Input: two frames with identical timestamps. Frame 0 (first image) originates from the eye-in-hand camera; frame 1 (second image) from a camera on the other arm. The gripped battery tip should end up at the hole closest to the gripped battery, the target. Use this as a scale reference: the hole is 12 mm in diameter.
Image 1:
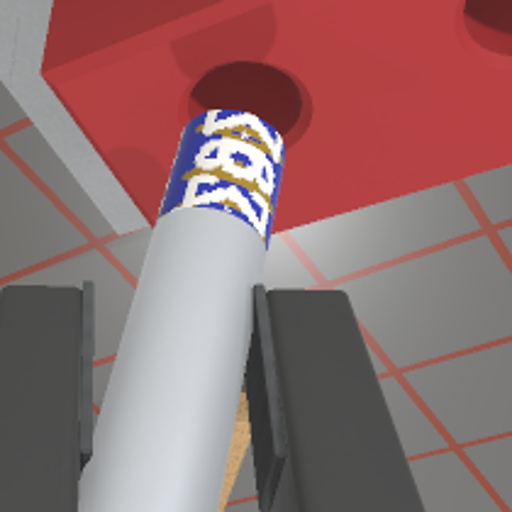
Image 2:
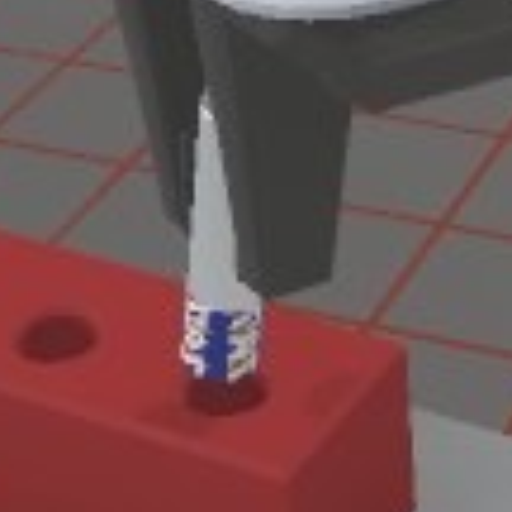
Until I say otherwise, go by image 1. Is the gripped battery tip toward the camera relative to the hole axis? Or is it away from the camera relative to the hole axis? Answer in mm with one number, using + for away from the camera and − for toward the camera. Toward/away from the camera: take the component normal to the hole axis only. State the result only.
-1.2
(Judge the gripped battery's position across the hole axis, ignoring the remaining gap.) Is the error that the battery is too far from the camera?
No
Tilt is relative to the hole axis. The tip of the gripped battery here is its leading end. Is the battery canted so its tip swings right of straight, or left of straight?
Right
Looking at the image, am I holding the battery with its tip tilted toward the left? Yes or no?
No
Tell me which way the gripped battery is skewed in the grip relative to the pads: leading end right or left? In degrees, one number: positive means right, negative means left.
15
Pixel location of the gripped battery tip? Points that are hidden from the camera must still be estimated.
[233, 144]
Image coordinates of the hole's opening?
[244, 112]
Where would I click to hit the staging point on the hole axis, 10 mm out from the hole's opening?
[248, 179]
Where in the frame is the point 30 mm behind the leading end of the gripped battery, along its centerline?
[169, 407]
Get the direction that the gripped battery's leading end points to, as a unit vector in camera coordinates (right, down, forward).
[0.29, -0.67, 0.68]
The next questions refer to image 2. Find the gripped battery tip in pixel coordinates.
[221, 356]
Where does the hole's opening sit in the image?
[226, 384]
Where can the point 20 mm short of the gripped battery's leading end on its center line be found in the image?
[230, 246]
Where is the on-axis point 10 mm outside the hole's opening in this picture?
[220, 326]
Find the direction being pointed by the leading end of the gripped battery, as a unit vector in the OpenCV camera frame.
[-0.13, 0.78, 0.61]
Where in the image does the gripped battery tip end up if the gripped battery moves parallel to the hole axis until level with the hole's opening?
[225, 392]
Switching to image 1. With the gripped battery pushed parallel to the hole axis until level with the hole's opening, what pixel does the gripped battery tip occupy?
[231, 104]
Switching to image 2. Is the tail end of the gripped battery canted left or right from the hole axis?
right
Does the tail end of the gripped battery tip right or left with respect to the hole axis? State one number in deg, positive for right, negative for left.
8
